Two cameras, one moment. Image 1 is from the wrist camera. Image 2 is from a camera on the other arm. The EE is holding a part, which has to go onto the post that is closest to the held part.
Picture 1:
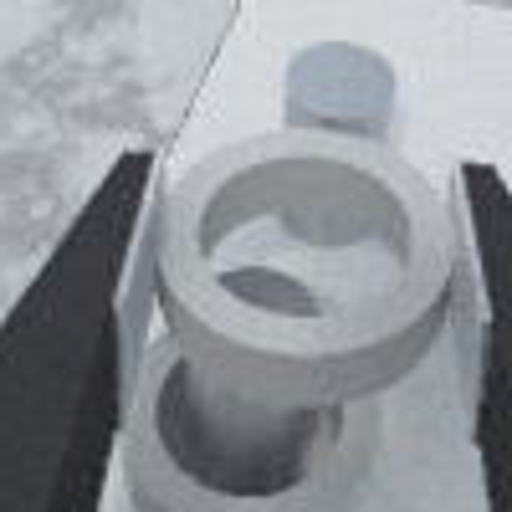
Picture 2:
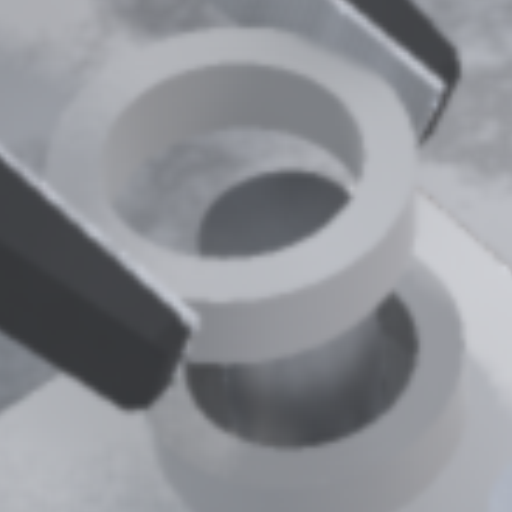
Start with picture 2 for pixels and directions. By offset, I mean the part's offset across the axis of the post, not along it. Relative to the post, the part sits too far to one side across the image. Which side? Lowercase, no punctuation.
left
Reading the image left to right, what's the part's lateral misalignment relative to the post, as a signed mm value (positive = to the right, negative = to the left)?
-4.6 mm
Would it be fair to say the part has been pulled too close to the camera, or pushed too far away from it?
pulled
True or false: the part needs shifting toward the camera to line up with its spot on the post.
False
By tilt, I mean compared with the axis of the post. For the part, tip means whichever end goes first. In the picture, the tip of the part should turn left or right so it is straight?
right
